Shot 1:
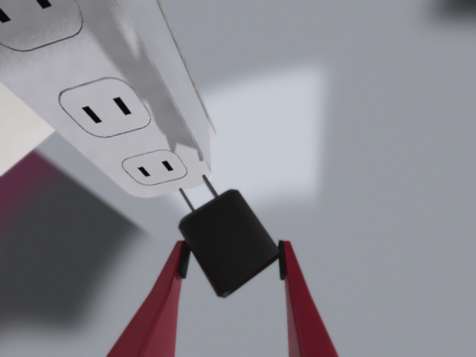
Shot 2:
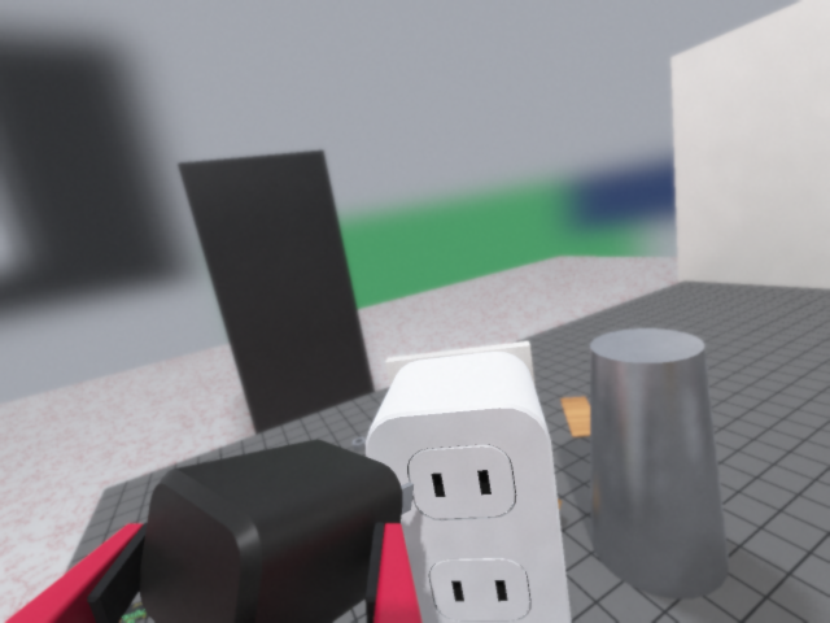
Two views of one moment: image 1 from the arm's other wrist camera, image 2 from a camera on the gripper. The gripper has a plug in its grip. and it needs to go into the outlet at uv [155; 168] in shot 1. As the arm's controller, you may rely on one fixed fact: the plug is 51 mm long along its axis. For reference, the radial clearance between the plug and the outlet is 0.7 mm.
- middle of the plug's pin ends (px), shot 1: (192, 183)
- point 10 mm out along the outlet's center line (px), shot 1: (153, 184)
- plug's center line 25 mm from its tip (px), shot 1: (219, 226)
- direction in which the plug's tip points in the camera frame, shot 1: [-0.56, -0.79, 0.27]
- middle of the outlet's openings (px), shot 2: (461, 483)
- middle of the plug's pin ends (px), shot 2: (391, 487)
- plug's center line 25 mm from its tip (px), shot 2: (315, 518)
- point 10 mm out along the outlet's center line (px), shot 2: (459, 510)
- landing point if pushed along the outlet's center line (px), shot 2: (397, 465)
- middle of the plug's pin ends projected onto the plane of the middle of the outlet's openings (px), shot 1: (192, 169)
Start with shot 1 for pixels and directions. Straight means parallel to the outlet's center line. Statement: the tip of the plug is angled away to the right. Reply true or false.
false
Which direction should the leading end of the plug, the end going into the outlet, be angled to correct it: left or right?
right
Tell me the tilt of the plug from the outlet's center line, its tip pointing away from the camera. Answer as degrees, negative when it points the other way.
-9
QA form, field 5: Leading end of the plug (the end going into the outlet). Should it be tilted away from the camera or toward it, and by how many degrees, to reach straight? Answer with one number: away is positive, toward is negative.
9°
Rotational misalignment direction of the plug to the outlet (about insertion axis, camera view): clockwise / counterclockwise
clockwise
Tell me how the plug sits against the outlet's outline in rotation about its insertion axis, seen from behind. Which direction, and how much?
Clockwise, 10 degrees
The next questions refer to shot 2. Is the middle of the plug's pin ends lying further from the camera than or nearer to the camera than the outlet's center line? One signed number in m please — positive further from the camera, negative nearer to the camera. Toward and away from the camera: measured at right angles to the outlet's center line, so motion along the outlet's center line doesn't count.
-0.0012
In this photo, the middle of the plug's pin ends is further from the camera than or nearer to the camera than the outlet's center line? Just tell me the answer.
nearer
